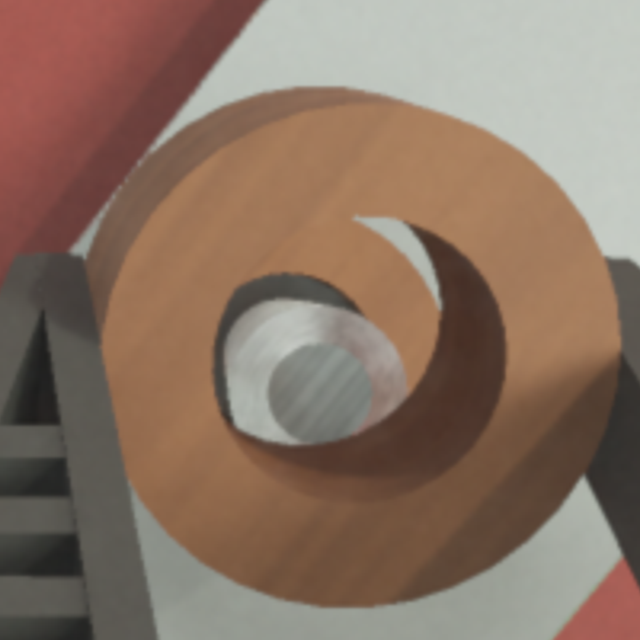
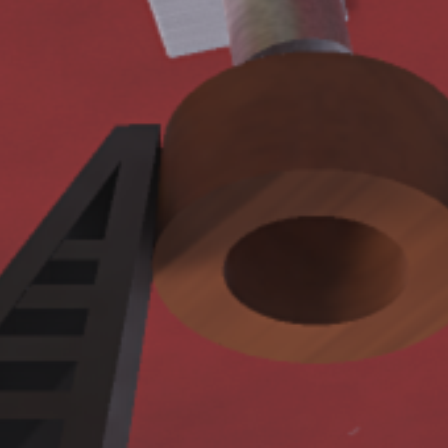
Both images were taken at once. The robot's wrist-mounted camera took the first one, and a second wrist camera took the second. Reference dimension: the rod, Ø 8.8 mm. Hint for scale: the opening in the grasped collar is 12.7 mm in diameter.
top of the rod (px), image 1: (319, 394)
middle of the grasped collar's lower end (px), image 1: (307, 317)
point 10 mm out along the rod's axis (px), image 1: (330, 405)
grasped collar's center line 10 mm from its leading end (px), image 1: (357, 360)
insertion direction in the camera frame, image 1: [0.19, -0.02, 0.98]
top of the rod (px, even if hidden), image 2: (299, 94)
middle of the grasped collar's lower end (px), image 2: (316, 151)
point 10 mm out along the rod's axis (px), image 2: (323, 219)
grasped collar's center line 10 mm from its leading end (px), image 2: (316, 267)
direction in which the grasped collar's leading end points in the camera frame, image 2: [0.00, -0.66, 0.75]
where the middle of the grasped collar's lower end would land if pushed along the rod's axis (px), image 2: (309, 119)
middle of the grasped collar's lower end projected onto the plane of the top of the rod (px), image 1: (305, 316)
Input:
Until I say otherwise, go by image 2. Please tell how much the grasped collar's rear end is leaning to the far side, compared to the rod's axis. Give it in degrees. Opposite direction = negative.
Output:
-11
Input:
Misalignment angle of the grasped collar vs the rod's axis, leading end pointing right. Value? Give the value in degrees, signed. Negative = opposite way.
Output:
9
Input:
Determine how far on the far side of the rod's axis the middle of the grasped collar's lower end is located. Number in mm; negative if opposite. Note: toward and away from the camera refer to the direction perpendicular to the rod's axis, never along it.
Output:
3.9
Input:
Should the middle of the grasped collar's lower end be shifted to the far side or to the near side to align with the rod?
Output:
near side
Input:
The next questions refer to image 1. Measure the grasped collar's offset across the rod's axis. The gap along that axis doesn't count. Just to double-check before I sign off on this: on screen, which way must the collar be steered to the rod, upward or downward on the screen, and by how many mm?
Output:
Downward, 3.9 mm
